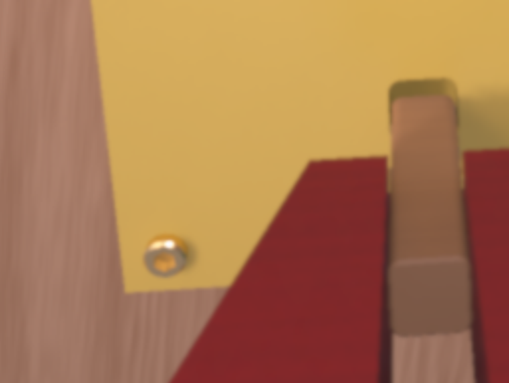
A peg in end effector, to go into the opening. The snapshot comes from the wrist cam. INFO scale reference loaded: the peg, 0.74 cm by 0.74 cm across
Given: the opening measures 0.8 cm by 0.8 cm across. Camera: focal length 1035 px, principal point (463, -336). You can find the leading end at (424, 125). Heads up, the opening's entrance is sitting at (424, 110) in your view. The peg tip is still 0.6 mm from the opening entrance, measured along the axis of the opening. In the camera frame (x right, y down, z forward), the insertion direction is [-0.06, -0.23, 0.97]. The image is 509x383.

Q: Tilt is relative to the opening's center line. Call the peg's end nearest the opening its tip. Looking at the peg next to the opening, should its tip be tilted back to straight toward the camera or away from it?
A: Its tip should be tilted back toward the camera.
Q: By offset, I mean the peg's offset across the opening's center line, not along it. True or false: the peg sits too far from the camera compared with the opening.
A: True
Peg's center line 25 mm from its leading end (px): (429, 266)
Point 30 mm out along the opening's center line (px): (430, 325)
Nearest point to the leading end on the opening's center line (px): (424, 113)
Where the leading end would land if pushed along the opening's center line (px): (424, 121)
